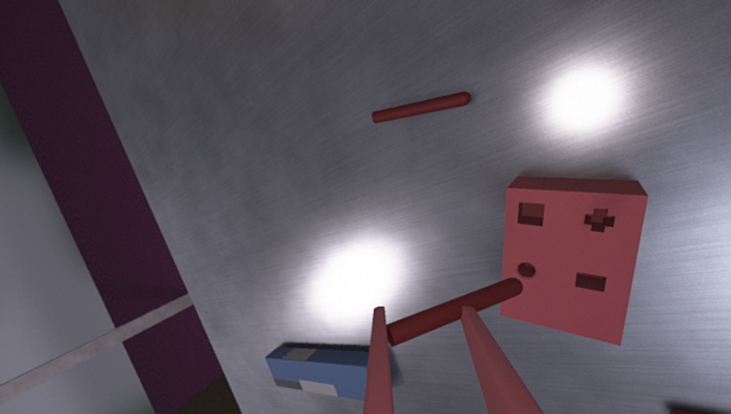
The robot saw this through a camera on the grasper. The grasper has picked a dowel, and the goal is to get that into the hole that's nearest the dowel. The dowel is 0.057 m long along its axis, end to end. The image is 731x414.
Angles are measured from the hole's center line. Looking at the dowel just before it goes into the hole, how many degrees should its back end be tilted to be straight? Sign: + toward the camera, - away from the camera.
+10°
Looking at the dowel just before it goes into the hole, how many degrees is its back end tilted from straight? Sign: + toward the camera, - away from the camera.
-10°
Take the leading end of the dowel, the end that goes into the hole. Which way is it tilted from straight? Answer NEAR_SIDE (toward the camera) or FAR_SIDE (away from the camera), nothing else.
NEAR_SIDE
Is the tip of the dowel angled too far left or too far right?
Too far right
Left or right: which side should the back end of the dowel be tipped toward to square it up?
Right
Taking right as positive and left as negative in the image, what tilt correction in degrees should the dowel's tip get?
-32°
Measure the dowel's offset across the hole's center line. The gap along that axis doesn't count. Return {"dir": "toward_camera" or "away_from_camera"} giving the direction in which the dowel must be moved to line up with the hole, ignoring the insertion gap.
{"dir": "away_from_camera"}
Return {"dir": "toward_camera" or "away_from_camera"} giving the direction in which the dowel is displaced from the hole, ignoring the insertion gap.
{"dir": "toward_camera"}
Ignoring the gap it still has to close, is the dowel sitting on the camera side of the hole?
Yes
